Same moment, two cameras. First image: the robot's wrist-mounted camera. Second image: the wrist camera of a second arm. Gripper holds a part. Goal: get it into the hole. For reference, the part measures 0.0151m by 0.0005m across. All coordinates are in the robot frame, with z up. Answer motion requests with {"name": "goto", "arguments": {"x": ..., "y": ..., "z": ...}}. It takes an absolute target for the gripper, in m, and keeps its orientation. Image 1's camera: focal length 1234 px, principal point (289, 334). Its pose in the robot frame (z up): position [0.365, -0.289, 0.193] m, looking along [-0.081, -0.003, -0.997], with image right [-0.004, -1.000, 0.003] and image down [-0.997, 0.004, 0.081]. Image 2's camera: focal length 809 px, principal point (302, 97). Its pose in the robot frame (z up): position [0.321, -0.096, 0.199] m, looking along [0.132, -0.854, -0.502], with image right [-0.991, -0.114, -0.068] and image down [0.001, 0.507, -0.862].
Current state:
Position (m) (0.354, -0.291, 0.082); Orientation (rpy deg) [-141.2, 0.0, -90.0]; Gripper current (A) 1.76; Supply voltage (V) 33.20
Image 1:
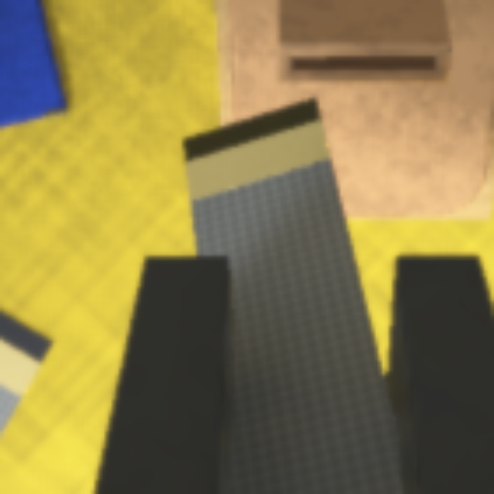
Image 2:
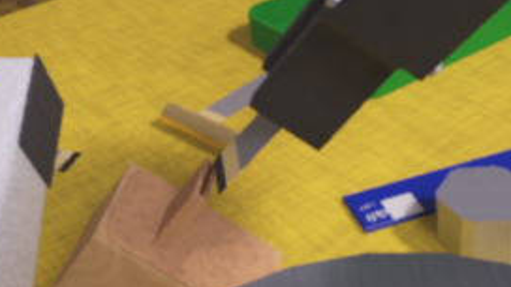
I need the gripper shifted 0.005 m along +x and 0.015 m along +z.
{"name": "goto", "arguments": {"x": 0.359, "y": -0.291, "z": 0.097}}

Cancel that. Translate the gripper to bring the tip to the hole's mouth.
{"name": "goto", "arguments": {"x": 0.361, "y": -0.304, "z": 0.072}}
